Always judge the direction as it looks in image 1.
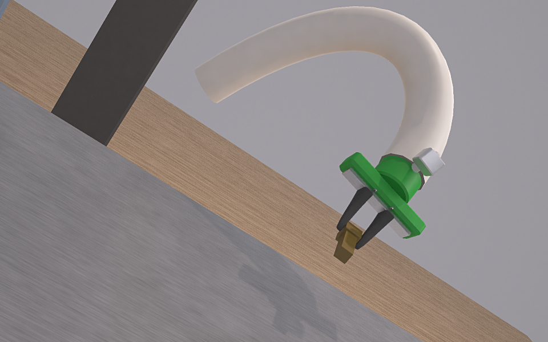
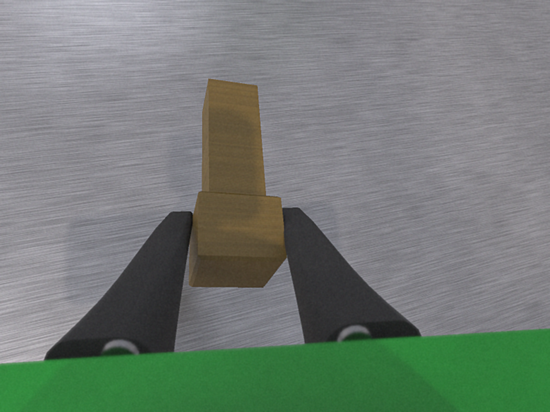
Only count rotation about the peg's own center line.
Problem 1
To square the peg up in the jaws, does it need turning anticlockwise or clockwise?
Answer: Clockwise
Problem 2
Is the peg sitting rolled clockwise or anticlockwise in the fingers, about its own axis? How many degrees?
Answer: Anticlockwise, 12°
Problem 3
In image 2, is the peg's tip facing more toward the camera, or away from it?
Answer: Away
